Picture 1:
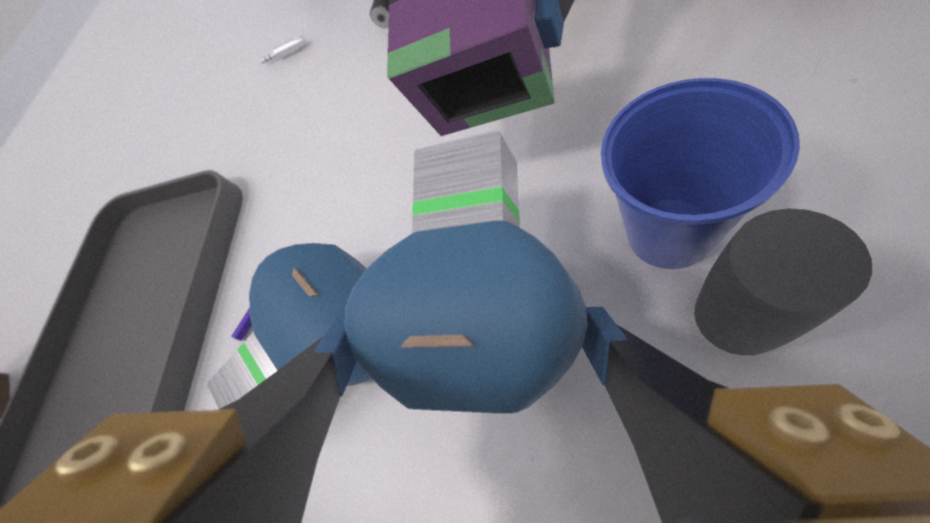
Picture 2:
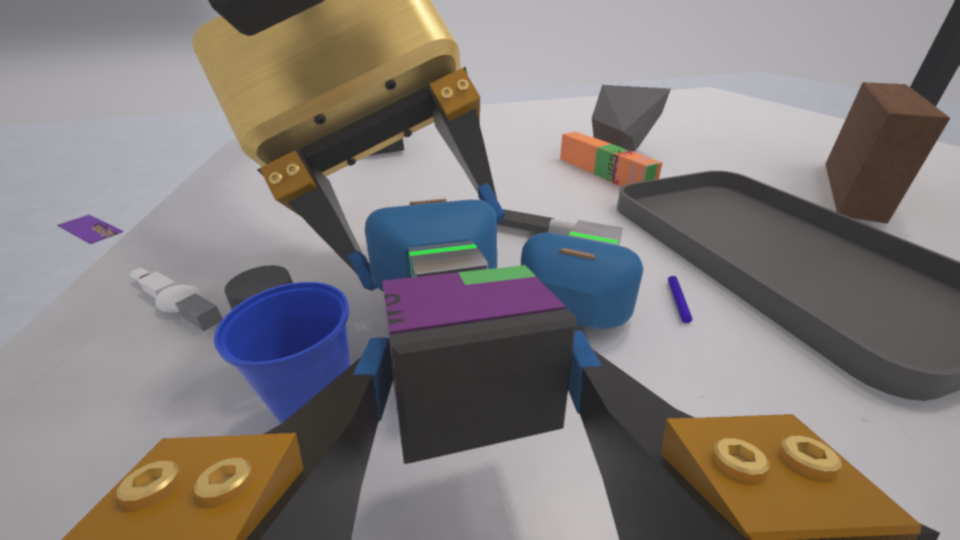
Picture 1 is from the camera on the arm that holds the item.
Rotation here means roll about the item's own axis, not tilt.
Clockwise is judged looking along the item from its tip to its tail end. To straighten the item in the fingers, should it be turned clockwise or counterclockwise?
Counterclockwise
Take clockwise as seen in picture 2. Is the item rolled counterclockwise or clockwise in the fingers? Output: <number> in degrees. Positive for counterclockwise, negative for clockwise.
-21.8
